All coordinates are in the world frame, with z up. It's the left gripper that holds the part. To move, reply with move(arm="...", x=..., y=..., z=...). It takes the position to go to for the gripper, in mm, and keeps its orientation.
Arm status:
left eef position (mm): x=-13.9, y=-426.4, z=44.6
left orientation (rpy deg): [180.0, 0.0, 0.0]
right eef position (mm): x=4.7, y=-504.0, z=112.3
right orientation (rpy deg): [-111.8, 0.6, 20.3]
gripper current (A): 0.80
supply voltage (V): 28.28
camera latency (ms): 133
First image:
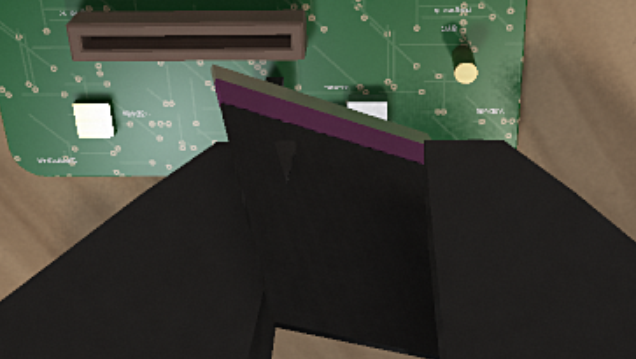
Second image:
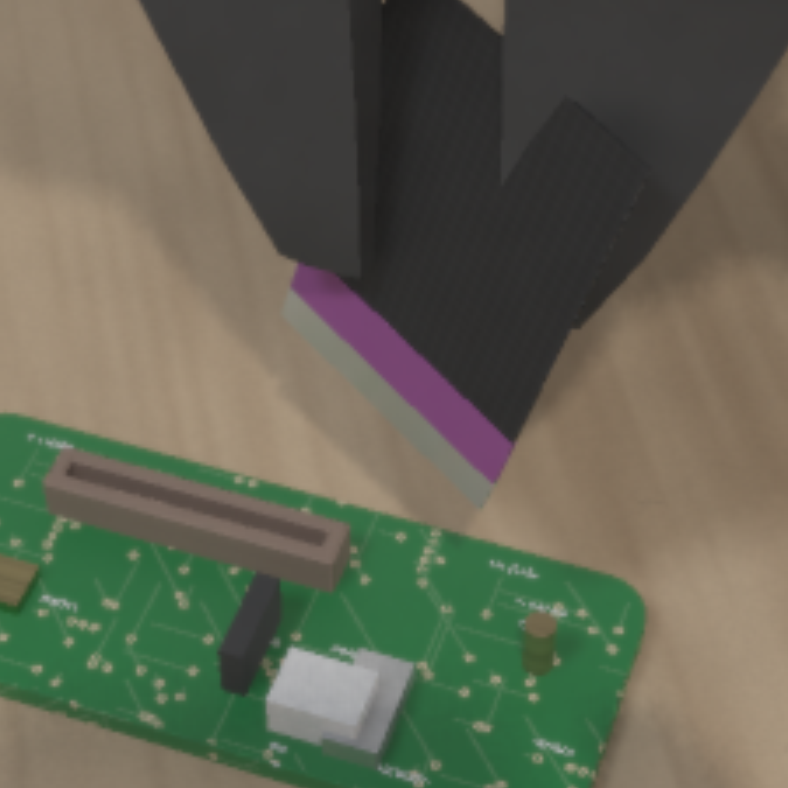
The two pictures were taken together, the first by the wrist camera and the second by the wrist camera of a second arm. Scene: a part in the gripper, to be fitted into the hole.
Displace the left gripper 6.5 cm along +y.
move(arm="left", x=-13.9, y=-361.4, z=44.6)

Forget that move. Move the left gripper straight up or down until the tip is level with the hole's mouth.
move(arm="left", x=-13.9, y=-426.4, z=24.2)
